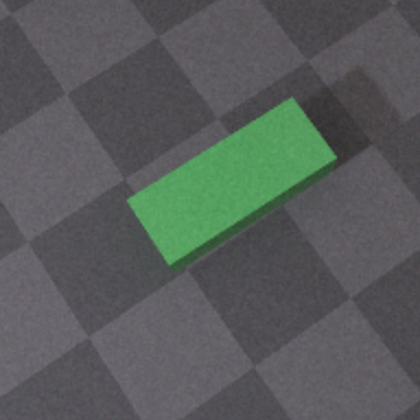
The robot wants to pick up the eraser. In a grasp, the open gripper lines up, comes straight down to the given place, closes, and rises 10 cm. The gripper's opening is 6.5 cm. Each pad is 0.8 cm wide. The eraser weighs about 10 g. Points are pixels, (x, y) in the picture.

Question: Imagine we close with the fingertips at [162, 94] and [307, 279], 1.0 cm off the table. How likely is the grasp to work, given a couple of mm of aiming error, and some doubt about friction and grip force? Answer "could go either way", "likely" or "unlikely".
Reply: could go either way
